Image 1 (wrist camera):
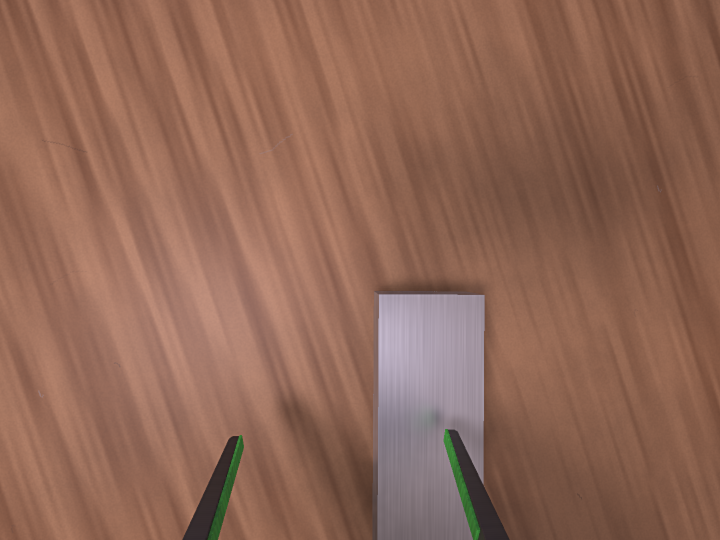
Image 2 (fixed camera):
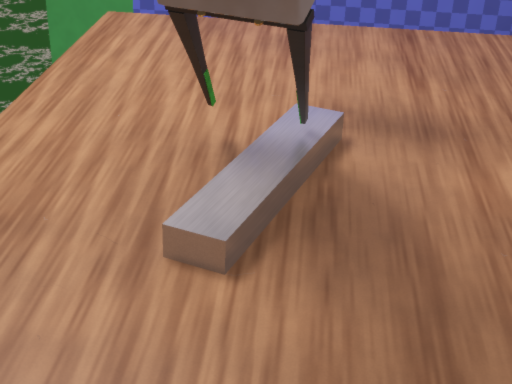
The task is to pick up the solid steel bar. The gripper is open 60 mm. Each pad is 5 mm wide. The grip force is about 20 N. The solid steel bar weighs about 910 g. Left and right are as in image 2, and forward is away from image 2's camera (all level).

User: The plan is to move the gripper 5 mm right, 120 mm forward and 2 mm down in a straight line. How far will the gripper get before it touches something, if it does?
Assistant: All the way
